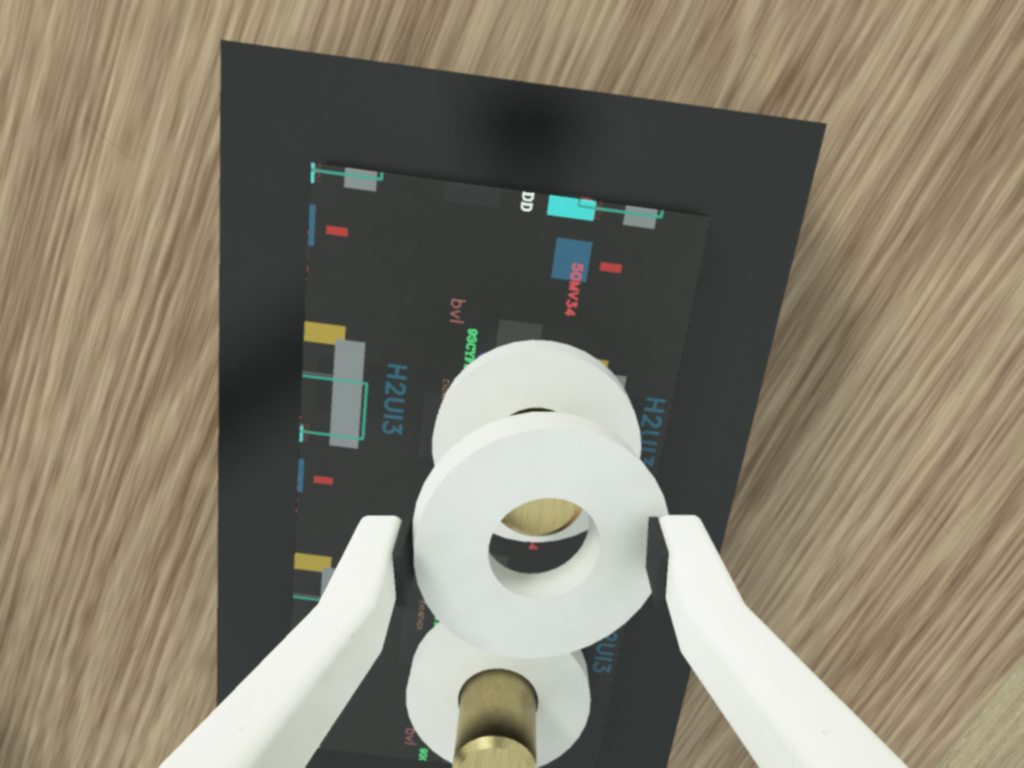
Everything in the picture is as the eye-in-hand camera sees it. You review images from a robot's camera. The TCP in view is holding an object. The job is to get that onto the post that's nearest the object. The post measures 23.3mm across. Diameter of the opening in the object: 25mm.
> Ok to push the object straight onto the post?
No. Tilt the object's tail end 10° left, pivoting on its leading end. Shift the object 4.1 mm towards the camera. Then slide it straight on.
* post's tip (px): (537, 497)
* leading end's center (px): (536, 526)
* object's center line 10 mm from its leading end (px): (544, 549)
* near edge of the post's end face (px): (536, 460)
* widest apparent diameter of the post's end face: 81 px
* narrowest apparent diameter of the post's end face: 72 px
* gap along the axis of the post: 6.6 mm
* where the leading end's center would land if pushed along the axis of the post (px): (536, 513)
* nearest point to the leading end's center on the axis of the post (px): (538, 510)
